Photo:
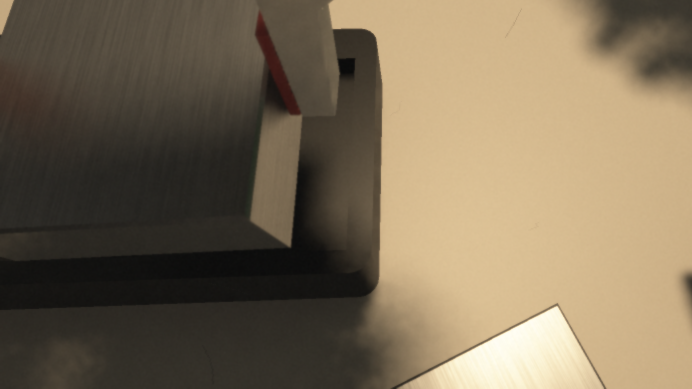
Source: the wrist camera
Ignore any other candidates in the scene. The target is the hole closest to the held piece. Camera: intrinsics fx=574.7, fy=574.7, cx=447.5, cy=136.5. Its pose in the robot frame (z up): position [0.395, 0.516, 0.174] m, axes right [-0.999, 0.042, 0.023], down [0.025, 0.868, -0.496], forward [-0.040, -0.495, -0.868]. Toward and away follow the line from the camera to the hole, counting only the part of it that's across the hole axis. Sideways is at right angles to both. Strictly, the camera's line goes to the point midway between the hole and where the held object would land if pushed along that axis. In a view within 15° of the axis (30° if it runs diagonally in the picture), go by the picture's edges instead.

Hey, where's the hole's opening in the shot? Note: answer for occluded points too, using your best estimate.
(241, 147)
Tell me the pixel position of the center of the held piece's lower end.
(176, 125)
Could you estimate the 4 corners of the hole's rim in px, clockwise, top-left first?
(152, 61), (355, 58), (346, 249), (101, 257)
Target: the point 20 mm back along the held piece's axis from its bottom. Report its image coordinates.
(123, 82)
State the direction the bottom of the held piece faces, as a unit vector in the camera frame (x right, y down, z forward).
[0.10, 0.41, 0.91]
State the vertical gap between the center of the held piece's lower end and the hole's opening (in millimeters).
34.2 mm
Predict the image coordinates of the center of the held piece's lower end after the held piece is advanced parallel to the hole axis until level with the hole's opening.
(223, 187)
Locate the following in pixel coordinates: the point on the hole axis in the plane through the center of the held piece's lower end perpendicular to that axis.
(200, 79)
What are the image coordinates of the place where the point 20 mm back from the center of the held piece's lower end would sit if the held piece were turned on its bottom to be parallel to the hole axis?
(138, 74)
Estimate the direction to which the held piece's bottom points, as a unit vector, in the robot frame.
[-0.13, -0.09, -0.99]
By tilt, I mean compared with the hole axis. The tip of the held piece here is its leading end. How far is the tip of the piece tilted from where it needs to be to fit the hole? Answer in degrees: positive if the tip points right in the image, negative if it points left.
+9°
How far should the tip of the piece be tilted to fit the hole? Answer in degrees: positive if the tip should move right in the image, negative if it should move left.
-9°
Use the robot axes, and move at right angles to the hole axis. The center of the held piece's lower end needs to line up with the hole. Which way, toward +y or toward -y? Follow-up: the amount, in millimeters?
-y, 12.8 mm
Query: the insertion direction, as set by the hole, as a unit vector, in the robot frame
[0.00, 0.00, -1.00]
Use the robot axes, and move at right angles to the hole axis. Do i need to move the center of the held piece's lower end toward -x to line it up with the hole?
yes
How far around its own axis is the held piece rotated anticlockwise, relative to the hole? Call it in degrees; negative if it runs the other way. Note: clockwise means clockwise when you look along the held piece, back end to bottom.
-1
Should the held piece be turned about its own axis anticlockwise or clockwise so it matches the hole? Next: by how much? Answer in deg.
anticlockwise, 1 degree
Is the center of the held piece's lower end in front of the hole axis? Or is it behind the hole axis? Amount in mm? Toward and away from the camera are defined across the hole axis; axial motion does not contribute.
in front, 8.6 mm
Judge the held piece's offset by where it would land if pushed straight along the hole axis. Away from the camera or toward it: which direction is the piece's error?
Toward the camera.
